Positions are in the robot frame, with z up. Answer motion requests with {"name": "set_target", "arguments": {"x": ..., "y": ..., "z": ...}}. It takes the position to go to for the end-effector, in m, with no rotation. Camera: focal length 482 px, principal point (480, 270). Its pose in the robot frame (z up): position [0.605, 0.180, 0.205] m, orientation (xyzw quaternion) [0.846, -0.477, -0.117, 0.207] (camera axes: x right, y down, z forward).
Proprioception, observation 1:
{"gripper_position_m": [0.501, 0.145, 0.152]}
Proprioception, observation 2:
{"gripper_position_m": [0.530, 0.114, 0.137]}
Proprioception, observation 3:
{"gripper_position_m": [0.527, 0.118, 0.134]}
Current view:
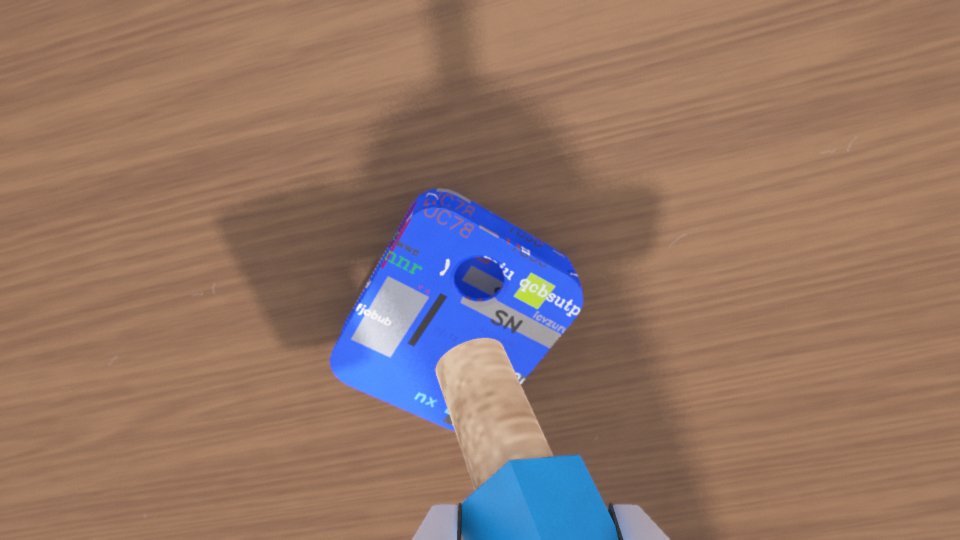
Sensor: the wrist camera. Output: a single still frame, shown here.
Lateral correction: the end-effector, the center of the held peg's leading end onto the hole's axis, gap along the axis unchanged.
{"name": "set_target", "arguments": {"x": 0.515, "y": 0.108, "z": 0.134}}
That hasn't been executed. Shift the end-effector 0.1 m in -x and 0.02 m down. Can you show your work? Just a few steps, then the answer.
Now at [0.527, 0.118, 0.134]
Move by [-0.100, 0.000, -0.020]
x: 0.527 - 0.100 = 0.427
y: 0.118 + 0.000 = 0.118
z: 0.134 - 0.020 = 0.114
=> {"name": "set_target", "arguments": {"x": 0.427, "y": 0.118, "z": 0.114}}
